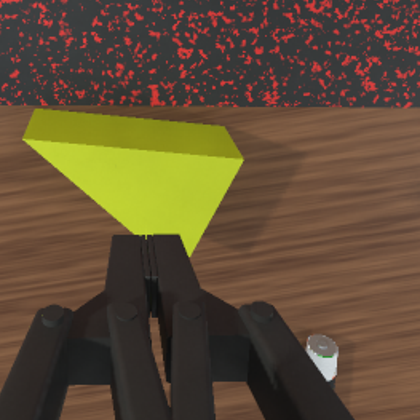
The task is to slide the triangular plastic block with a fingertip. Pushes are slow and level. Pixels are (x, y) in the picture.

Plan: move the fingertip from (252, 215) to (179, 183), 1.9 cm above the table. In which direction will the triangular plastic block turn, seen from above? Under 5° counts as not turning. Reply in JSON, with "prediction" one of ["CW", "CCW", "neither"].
{"prediction": "neither"}
